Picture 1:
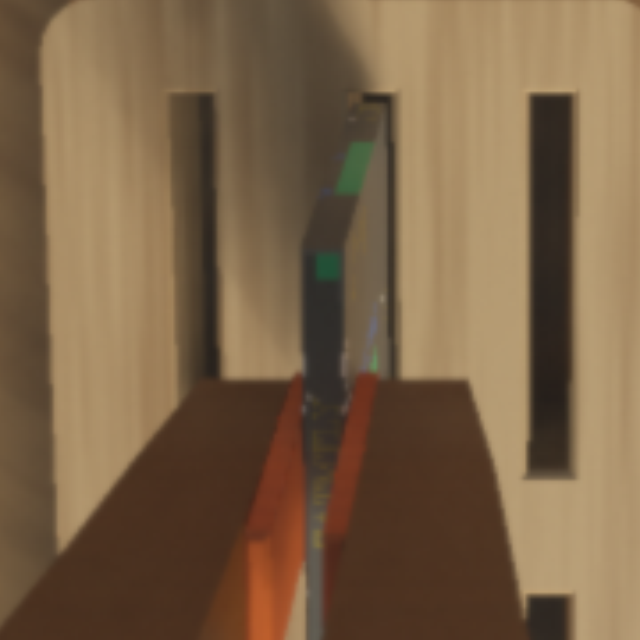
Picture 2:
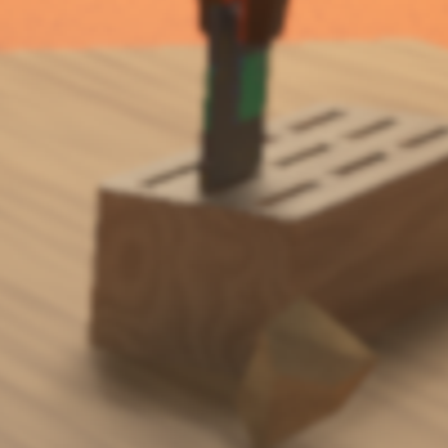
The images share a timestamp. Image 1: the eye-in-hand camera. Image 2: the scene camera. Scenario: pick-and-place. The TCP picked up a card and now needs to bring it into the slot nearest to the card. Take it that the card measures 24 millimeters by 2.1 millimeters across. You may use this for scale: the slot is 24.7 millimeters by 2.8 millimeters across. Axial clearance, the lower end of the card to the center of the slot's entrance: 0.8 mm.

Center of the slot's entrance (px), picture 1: (372, 286)
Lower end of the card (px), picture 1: (371, 290)
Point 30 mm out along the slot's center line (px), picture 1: (330, 470)
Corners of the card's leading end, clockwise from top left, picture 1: (352, 102), (386, 102), (389, 472), (356, 472)
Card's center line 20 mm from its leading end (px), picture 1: (345, 403)
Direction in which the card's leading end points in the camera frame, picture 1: [0.01, -0.16, 0.99]
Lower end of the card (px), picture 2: (229, 179)
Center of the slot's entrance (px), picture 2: (229, 183)
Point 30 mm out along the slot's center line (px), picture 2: (242, 16)
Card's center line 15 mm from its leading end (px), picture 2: (236, 96)
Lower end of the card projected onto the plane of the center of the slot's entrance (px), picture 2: (229, 183)
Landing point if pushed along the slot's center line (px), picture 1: (372, 286)
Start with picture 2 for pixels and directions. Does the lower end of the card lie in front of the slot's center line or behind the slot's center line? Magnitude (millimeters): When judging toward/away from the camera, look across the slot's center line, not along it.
0.0 mm
